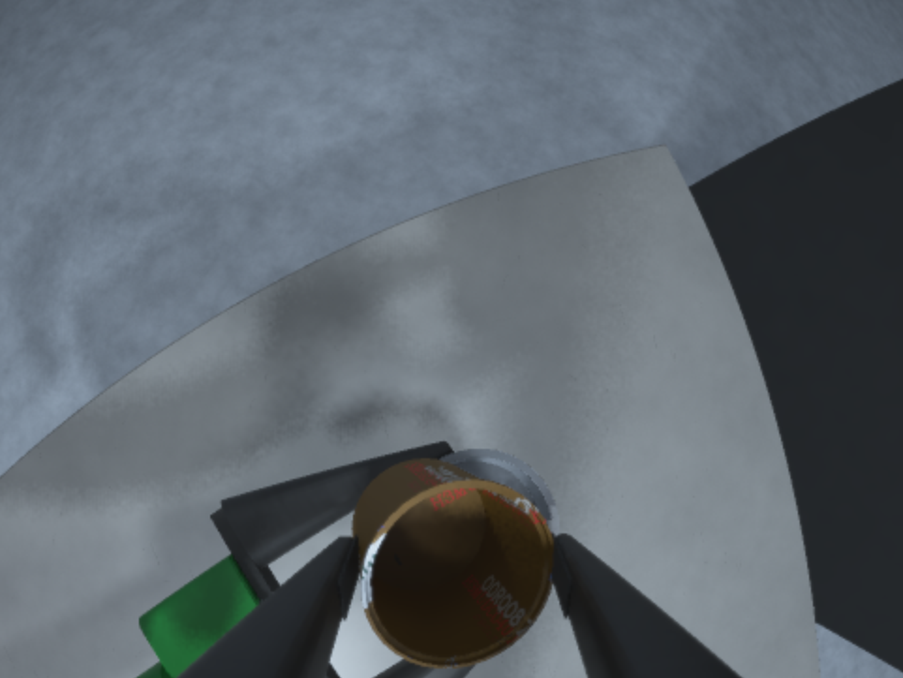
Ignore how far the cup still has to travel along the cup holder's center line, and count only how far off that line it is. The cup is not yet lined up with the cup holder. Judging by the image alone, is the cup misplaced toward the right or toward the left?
Toward the left

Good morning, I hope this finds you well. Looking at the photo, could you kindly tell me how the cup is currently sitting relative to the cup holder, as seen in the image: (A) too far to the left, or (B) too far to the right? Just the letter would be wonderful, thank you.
A

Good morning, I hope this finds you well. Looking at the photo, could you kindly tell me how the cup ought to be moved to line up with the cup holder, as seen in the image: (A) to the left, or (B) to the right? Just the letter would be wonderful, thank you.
B

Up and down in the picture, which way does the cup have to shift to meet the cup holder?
Down

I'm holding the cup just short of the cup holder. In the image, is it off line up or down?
up

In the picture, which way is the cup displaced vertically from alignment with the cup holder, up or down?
Up

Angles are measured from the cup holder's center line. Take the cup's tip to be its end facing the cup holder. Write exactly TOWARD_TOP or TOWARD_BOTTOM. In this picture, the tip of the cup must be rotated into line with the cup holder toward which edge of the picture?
TOWARD_BOTTOM

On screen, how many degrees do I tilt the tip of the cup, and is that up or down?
16°, down

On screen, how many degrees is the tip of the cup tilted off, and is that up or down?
16°, up

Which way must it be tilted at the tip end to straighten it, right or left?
right

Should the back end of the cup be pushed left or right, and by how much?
Left, 13°

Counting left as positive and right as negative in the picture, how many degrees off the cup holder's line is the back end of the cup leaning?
-13°
